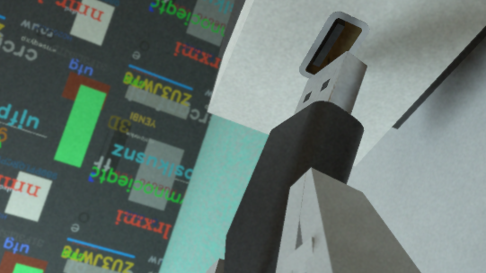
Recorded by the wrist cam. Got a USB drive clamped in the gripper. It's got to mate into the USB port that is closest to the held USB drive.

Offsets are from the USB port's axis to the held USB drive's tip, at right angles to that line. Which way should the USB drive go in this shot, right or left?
It should go left.

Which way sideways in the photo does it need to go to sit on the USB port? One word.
left

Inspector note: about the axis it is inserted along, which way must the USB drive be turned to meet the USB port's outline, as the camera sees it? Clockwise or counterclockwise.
counterclockwise

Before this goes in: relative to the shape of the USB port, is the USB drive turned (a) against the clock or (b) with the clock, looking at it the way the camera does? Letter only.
b

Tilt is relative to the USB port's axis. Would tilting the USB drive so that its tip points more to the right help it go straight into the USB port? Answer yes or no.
no

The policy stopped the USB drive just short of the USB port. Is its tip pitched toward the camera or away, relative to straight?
Its tip is pitched toward the camera.

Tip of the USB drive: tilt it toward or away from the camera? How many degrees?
Away, 11°
